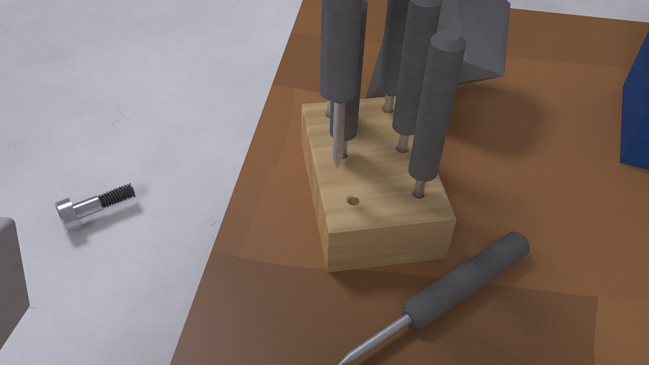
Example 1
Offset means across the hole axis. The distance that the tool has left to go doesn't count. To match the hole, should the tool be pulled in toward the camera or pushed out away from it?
Pulled in
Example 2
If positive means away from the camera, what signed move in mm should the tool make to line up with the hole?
-2.5 mm
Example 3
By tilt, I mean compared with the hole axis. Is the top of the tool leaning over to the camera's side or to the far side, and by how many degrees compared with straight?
To the far side, 2 degrees.
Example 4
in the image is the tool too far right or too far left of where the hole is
too far left
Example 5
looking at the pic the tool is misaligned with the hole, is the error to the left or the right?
to the left
